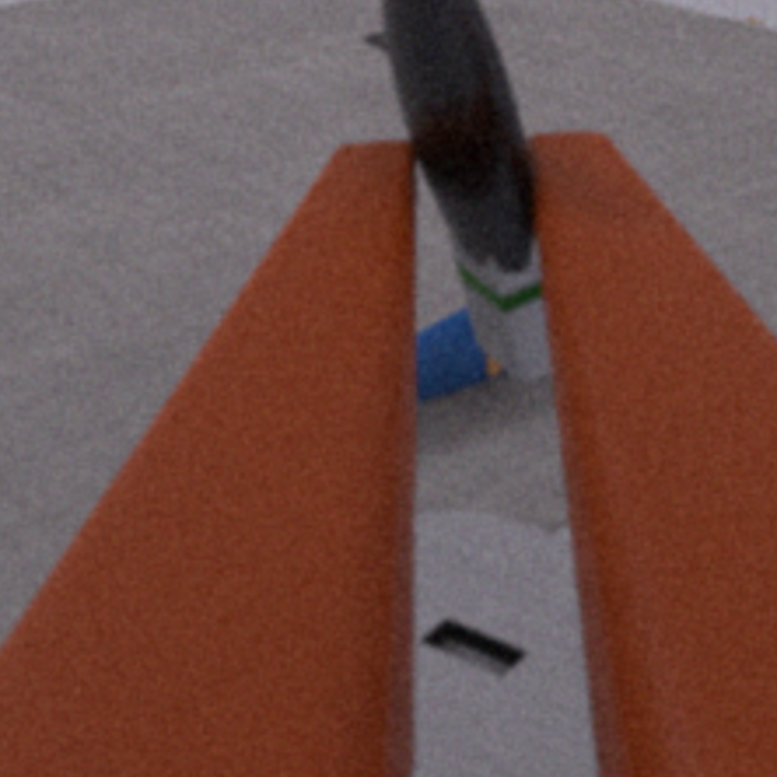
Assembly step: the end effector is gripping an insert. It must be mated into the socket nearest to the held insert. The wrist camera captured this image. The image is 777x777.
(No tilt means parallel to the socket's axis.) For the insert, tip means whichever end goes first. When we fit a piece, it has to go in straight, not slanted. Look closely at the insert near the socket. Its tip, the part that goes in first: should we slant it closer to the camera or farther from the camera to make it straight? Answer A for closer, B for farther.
A
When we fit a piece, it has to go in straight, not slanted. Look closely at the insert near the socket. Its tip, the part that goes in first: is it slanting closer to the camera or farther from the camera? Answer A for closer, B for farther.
B
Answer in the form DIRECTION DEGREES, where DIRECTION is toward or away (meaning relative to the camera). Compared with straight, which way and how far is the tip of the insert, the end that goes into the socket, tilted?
away 3
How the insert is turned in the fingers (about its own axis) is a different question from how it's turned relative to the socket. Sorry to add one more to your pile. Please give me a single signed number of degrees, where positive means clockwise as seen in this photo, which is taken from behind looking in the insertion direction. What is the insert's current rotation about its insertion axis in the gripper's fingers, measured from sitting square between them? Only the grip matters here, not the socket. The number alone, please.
-25
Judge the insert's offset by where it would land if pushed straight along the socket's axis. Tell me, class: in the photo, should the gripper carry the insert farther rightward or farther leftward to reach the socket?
It should carry it farther leftward.
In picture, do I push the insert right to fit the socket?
No
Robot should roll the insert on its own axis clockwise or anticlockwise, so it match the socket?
anticlockwise
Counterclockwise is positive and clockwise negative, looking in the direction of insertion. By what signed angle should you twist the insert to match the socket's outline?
+28°
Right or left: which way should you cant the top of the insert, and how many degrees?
Right, 10 degrees
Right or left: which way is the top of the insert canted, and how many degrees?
Left, 10 degrees
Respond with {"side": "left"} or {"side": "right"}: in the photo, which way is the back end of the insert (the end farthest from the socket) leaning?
{"side": "left"}
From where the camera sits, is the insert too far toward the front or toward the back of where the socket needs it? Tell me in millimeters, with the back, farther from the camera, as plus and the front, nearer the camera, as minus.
-3.6 mm
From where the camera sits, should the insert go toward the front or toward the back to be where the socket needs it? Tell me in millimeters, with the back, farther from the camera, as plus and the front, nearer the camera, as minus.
+3.6 mm
